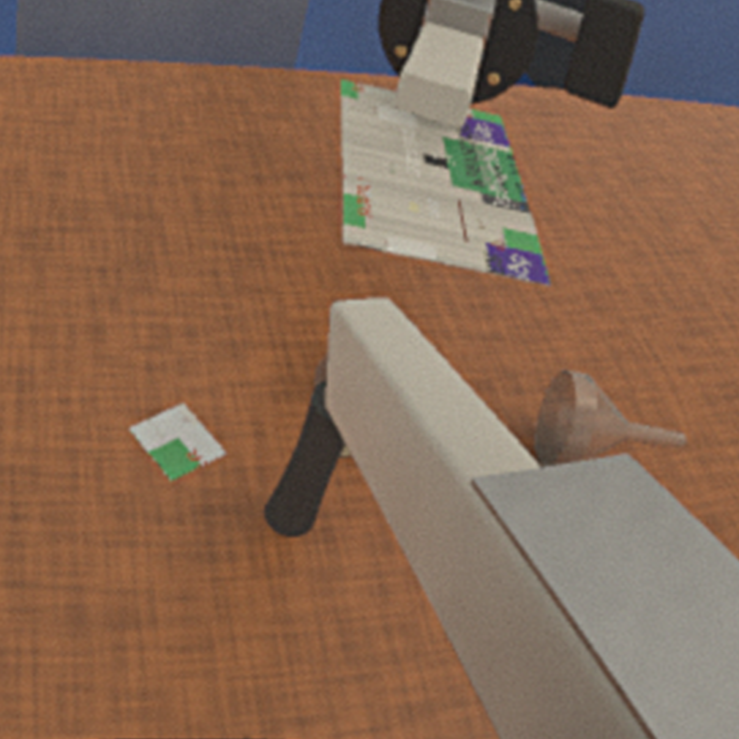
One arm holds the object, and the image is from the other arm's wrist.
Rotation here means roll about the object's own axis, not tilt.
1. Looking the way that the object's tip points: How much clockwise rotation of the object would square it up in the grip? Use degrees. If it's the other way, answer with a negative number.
0.7
